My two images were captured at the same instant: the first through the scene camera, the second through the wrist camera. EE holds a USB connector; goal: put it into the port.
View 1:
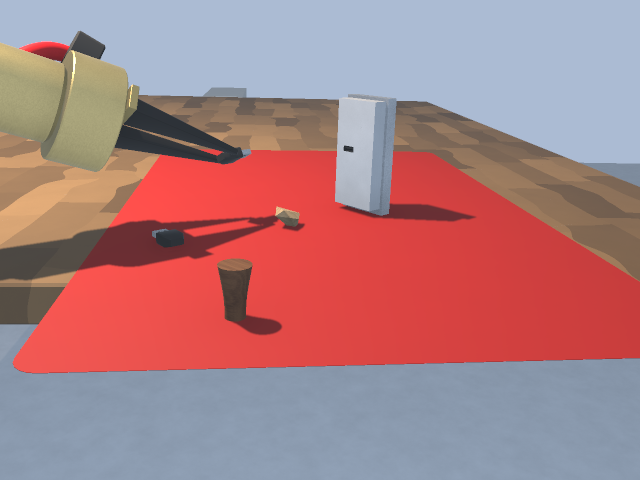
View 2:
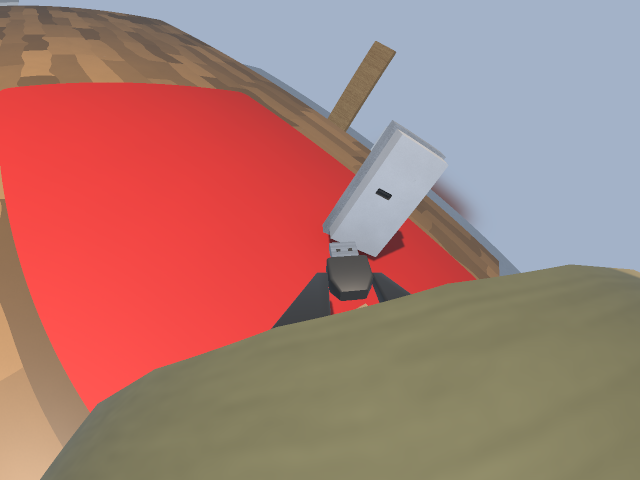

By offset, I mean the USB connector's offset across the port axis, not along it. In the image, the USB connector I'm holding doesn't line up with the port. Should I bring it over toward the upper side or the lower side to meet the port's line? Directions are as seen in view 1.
lower
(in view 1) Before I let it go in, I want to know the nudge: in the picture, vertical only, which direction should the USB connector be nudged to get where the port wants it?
Down
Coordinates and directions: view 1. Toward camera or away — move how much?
44.3 mm toward the camera.
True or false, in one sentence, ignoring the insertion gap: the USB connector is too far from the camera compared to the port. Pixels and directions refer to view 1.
True, it is too far from the camera.
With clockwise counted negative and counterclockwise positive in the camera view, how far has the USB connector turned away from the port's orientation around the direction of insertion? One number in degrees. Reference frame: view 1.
+28°
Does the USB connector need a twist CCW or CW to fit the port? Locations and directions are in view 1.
It needs a 28° twist CW.
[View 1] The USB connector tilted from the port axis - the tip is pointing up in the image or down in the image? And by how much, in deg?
Up, 1°
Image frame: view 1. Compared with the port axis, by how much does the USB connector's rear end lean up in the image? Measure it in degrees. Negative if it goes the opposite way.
-1
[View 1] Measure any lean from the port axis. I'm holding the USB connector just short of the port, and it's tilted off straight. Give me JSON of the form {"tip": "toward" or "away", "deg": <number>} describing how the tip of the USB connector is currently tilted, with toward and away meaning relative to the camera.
{"tip": "away", "deg": 4}
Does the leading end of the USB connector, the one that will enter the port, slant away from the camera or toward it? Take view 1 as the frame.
away
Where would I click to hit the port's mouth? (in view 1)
[348, 148]
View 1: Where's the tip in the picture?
[247, 153]
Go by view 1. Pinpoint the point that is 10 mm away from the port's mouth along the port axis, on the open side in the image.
[341, 149]
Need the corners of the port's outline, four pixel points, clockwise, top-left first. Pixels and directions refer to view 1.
[343, 145], [353, 147], [353, 152], [343, 150]
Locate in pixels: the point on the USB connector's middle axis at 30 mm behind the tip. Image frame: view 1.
[220, 157]
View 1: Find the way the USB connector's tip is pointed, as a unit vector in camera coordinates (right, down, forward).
[0.68, -0.20, 0.70]
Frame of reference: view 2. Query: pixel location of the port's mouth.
[383, 194]
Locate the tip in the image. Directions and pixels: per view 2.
[341, 245]
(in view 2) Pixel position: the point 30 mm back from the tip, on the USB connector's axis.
[353, 294]
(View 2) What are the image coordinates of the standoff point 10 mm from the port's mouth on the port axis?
[386, 201]
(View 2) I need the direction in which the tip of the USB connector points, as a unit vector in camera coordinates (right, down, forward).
[-0.10, -0.63, 0.77]
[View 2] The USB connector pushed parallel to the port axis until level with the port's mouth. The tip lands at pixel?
[329, 170]
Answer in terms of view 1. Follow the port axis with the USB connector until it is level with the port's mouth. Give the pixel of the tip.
[315, 145]
